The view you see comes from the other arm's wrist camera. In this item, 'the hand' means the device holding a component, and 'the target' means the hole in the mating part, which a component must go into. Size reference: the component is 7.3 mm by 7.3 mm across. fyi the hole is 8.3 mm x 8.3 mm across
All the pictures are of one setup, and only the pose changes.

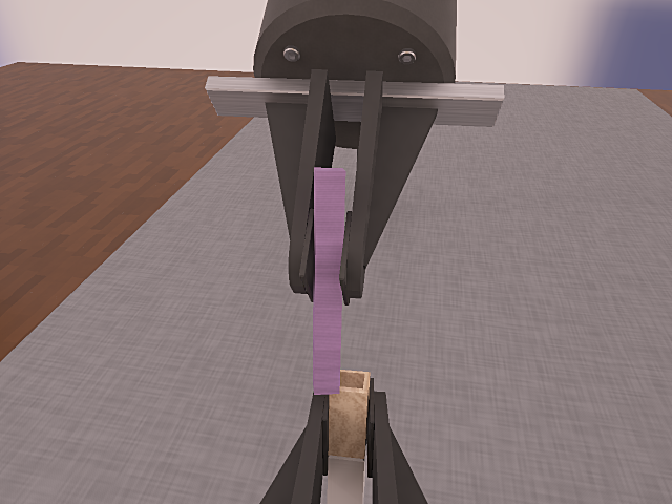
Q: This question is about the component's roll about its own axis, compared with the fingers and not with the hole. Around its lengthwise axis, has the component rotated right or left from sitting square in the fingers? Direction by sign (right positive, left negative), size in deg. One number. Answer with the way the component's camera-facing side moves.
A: 14

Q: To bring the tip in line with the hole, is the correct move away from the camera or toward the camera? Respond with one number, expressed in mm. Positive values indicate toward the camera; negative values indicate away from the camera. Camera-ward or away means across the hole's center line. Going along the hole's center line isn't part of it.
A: -5

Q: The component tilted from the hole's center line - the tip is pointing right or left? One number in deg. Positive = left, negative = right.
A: 0

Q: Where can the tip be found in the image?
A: (325, 386)

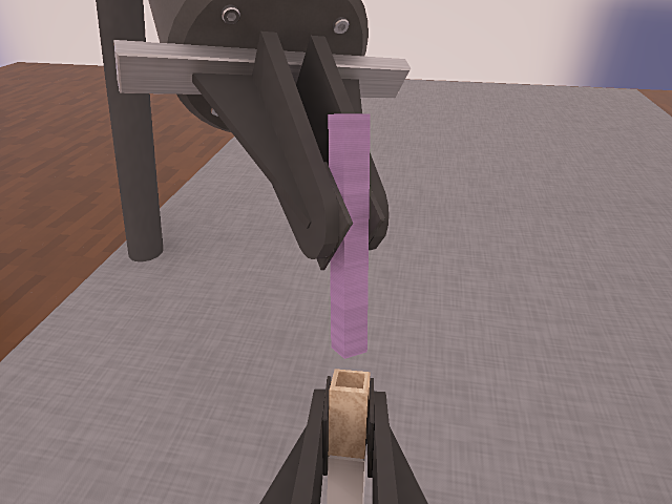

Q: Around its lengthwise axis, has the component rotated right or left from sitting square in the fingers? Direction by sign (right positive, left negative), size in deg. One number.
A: 3

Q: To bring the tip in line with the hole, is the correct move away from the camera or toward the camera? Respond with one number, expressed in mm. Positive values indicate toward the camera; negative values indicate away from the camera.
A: -7

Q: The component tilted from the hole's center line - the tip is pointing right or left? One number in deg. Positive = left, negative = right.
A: -2

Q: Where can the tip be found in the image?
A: (348, 349)

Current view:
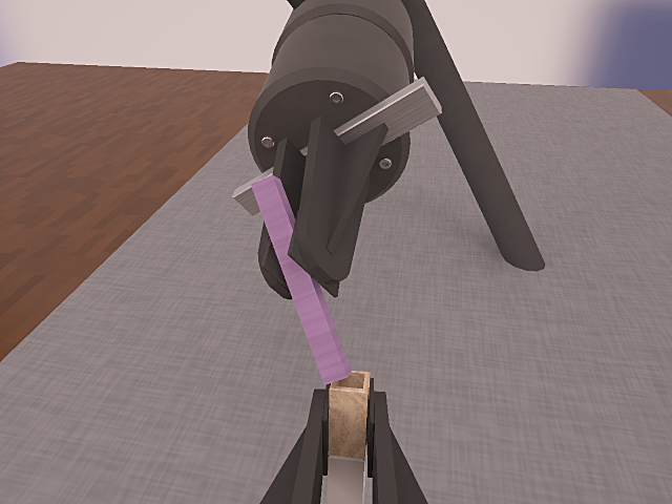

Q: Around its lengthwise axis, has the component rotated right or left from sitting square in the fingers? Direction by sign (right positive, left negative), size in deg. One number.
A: 19

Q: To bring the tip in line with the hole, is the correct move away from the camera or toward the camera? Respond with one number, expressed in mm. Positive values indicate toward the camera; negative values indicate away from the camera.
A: -4

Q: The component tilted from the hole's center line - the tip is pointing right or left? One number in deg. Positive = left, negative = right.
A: -23

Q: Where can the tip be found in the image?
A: (338, 378)

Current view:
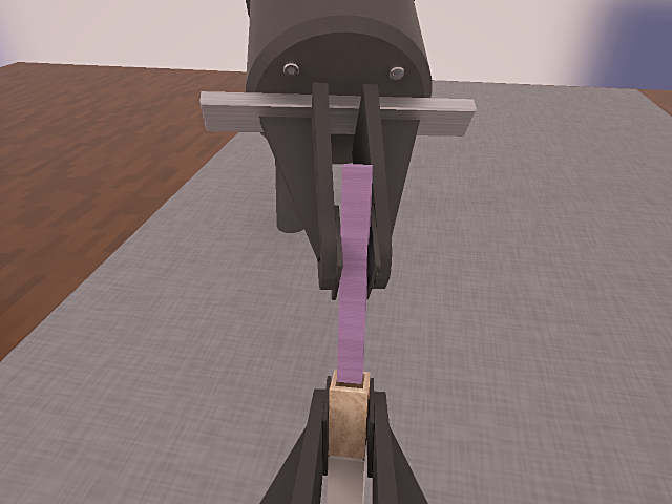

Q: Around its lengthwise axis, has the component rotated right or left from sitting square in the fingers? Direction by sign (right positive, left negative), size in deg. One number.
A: -13

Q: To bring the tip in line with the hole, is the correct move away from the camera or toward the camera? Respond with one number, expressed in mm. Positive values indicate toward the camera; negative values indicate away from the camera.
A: 0

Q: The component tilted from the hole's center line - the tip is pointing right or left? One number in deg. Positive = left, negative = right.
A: 0

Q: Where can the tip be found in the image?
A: (350, 376)

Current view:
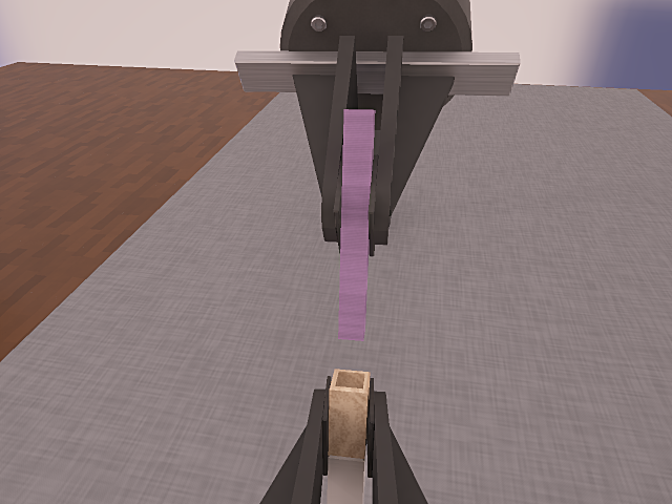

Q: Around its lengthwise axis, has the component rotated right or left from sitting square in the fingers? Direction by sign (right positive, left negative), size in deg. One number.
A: 0

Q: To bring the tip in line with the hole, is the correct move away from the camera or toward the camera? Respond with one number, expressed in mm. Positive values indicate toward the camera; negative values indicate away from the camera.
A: 0

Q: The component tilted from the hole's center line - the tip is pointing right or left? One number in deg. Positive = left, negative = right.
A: 0

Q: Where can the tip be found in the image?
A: (352, 334)

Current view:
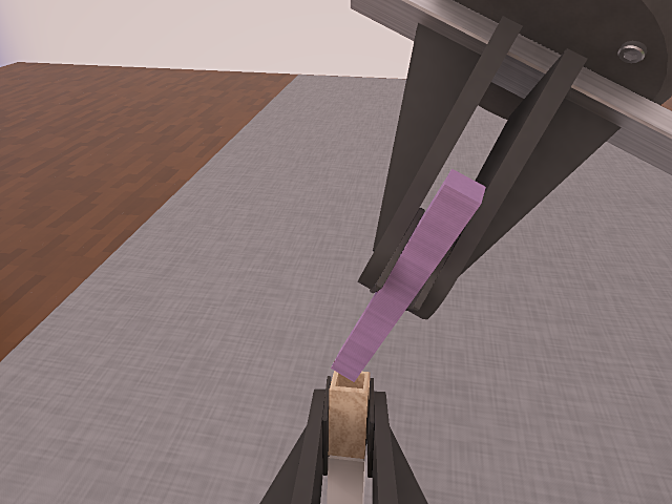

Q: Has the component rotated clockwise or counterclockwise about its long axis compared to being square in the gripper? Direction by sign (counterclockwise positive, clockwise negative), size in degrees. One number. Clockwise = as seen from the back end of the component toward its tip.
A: 0

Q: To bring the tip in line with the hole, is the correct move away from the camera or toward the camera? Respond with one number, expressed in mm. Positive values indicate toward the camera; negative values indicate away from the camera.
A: -10

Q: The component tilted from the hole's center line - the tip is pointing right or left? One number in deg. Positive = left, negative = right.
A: 20

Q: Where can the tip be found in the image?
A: (347, 365)

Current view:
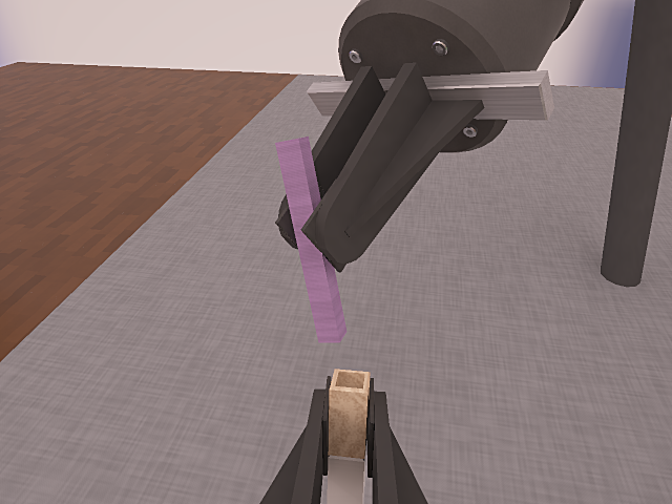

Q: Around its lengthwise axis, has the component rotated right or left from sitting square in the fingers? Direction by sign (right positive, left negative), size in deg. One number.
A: 27

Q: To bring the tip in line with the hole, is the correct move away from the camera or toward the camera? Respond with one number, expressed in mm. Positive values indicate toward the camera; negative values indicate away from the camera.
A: 11

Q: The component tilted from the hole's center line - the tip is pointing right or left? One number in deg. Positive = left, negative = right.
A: -12

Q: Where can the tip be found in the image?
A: (332, 337)

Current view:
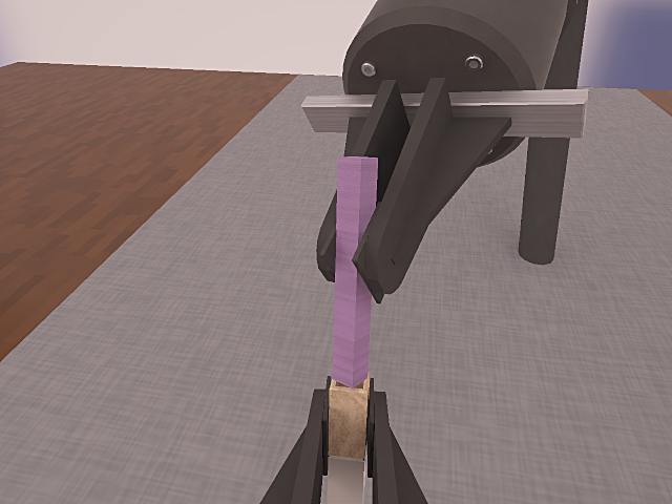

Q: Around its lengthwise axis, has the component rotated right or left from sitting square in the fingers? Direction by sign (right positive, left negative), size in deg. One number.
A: -8

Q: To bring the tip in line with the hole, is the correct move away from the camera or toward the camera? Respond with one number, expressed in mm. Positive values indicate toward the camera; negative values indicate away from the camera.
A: -5

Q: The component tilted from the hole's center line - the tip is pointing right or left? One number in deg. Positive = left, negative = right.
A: 0

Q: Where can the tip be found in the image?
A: (349, 378)
